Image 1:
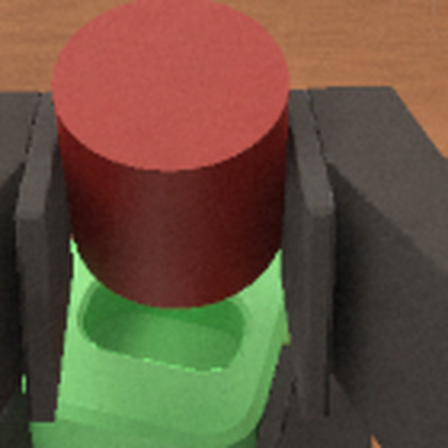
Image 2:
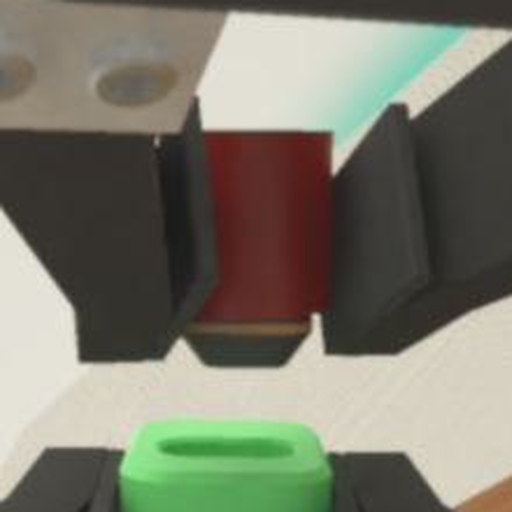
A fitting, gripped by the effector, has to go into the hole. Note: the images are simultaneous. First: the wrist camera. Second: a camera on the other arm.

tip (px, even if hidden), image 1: (180, 264)
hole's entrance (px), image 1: (164, 319)
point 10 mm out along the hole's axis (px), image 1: (162, 264)
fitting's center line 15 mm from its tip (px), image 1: (175, 174)
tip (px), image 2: (244, 364)
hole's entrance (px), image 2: (227, 446)
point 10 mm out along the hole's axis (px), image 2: (228, 372)
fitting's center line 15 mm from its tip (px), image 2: (244, 245)
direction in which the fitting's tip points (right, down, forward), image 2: [0.00, 0.94, 0.34]
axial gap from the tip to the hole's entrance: 11.2 mm
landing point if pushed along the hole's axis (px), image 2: (243, 447)
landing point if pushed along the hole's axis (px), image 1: (181, 325)
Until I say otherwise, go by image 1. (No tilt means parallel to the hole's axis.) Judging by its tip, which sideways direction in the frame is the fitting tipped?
Right
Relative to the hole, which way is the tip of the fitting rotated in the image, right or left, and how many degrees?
Right, 1.5 degrees
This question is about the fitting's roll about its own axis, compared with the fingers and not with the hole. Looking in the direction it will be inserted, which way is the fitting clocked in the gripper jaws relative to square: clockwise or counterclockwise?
Clockwise
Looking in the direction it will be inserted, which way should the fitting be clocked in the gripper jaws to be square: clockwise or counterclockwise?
Counterclockwise
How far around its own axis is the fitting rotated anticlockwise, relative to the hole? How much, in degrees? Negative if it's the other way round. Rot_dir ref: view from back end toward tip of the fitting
-3.2
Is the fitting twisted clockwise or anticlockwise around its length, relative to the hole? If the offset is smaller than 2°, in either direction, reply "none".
clockwise
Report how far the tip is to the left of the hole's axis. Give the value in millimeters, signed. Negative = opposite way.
-1.9
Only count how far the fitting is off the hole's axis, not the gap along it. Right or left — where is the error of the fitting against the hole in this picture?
Right
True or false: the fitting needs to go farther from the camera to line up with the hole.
True
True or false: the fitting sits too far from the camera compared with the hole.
False
